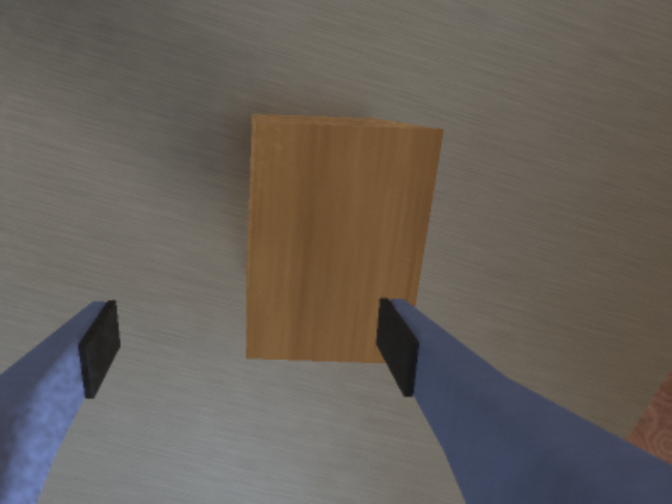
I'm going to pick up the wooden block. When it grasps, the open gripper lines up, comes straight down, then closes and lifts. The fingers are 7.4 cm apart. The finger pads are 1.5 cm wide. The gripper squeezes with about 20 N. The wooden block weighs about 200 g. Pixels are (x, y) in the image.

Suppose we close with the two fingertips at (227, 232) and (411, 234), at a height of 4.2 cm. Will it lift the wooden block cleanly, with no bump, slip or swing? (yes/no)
yes
